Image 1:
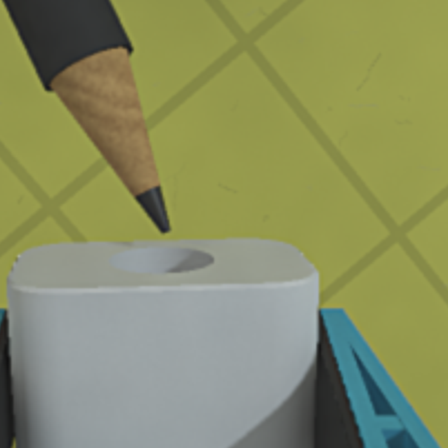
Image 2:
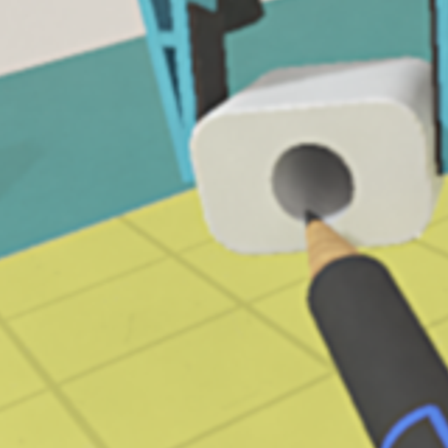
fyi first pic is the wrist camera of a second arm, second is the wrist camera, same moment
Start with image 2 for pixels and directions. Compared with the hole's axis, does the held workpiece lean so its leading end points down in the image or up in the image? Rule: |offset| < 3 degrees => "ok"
Up
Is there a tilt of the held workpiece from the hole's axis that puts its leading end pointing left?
Yes
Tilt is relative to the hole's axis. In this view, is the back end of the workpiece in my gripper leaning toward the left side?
No
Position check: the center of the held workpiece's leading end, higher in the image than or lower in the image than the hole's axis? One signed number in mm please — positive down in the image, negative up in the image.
+5
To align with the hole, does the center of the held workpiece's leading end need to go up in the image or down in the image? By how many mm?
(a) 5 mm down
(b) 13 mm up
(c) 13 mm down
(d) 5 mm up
d
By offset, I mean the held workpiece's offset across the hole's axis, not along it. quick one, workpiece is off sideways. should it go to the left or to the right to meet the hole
to the right
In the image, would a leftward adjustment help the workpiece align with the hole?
No
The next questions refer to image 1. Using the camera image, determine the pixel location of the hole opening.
(161,259)
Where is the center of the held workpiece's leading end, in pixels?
(166,232)
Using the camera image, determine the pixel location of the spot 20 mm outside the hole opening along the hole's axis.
(159,124)
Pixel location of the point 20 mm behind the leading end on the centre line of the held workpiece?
(111,115)
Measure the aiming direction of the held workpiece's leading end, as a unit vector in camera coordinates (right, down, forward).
[0.43, 0.90, -0.03]
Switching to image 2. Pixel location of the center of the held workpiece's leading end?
(307,213)
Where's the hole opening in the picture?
(312,184)
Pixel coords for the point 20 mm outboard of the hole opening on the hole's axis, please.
(288,217)
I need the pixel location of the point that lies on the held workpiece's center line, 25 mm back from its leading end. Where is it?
(345,283)
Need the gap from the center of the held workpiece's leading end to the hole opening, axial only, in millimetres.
3 mm
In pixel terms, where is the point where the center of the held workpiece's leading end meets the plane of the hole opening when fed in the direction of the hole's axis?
(311,208)
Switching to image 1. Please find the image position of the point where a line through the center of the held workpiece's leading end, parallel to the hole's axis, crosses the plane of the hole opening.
(167,252)
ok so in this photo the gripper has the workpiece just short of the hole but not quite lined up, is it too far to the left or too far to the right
too far to the right
